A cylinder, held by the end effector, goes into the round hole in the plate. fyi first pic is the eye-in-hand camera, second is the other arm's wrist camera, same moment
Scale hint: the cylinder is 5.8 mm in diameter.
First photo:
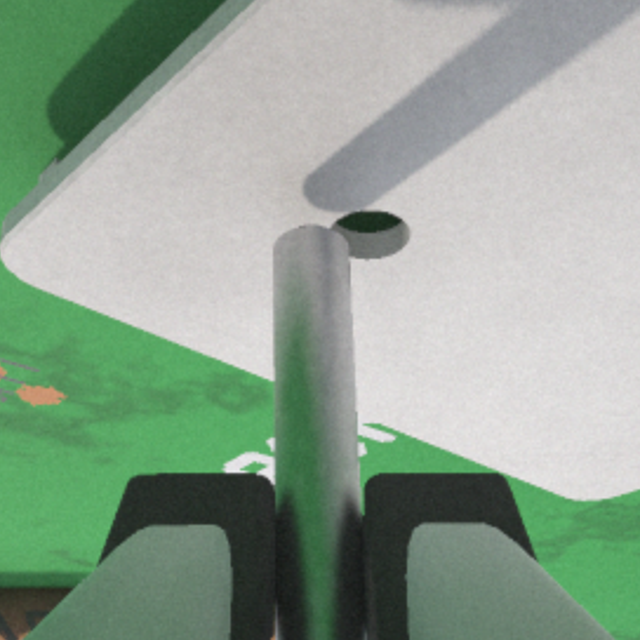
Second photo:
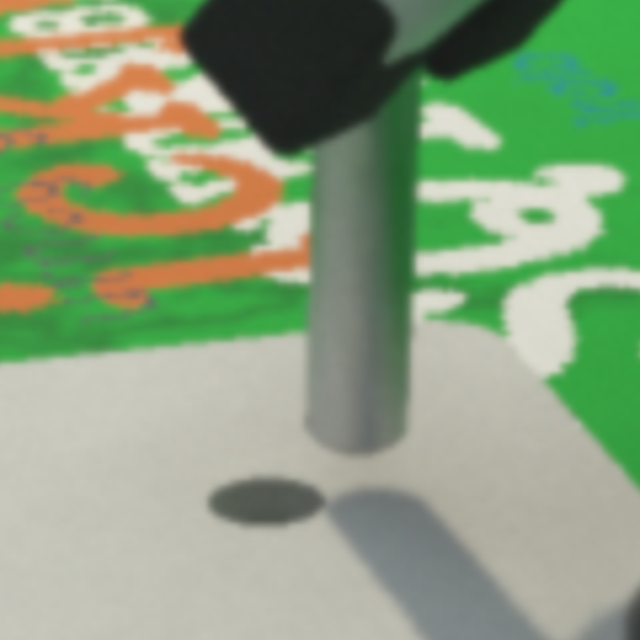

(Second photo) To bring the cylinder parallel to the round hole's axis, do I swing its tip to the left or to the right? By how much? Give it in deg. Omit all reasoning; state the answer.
2° right
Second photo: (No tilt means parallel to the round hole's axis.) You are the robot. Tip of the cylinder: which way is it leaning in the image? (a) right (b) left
b
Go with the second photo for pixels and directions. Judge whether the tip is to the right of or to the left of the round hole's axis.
right
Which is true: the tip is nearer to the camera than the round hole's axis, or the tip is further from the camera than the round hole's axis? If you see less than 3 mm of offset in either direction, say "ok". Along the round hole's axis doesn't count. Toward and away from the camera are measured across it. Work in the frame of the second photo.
ok
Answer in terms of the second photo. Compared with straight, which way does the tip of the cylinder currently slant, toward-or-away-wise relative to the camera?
Away from the camera
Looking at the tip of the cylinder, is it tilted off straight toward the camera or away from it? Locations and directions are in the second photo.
Away
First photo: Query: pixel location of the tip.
(310,242)
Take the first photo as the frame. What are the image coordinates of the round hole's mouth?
(369,235)
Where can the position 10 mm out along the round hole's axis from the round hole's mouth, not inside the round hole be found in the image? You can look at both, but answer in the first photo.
(372,346)
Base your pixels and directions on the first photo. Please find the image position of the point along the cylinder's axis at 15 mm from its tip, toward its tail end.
(315,417)
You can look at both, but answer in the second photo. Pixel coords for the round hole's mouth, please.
(266,501)
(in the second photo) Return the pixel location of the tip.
(356,439)
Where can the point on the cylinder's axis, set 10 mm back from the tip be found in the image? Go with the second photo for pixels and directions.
(361,274)
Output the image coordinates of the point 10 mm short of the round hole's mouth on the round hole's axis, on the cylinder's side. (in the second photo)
(263,334)
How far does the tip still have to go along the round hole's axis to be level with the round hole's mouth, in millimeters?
3 mm
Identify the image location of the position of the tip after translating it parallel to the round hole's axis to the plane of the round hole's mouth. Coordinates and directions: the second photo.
(356,484)
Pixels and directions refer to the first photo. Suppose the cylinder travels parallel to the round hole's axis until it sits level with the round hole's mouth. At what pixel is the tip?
(310,212)
